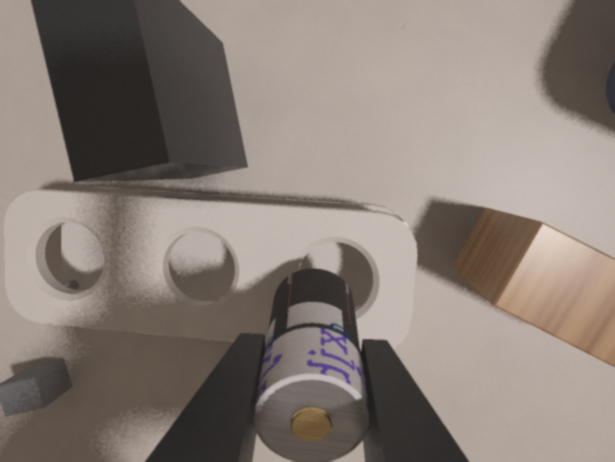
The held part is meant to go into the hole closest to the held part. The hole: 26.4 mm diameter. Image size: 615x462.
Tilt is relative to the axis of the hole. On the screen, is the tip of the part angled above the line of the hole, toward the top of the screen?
Yes
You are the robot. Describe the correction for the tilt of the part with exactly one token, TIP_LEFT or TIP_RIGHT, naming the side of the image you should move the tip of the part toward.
TIP_RIGHT
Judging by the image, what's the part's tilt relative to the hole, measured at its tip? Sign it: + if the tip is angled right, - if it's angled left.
-5°
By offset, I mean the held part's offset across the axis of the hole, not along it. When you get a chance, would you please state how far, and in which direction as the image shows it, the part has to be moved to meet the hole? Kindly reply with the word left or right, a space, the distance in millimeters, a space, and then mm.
right 6.4 mm
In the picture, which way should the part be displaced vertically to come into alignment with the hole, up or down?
Up
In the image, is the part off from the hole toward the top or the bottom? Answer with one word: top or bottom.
bottom
